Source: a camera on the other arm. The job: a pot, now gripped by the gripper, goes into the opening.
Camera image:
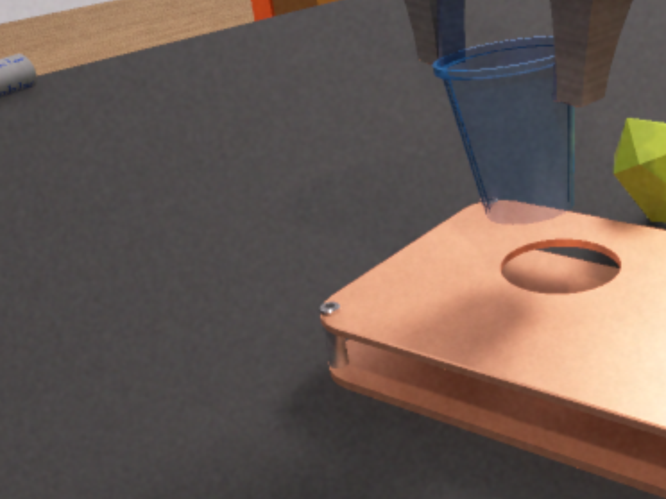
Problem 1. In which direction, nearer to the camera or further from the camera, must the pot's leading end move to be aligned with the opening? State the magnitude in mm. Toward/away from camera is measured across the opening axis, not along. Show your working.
Tip at [529, 208], opening at [560, 265]
Gap along the axis ≈ 19.1 mm
Pushed straight in, it lands at [532, 275]
Its miss has a component of 9.6 px nearer to the camera
Scale that way ≈ 1.75 px/mm
Offset = 9.6 / 1.75 = 5.5 mm
Answer: further, 5.5 mm
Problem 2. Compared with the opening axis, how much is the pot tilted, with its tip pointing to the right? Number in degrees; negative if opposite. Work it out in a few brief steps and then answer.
Tip at [529, 208]
30 mm back along its center line: [512, 90]
If it were straight, that would be at [524, 91]
The difference has a component of 12.8 px to the left
At about 4.22 px/mm, that's 12.8 / 4.22 = 3.0 mm
Its rear end leans asin(3.0 / 30) = 6° that way, so its tip points to the right
Answer: 6
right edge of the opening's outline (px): [621, 262]
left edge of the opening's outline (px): [500, 267]
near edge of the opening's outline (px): [562, 294]
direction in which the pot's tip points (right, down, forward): [0.15, 0.90, 0.41]
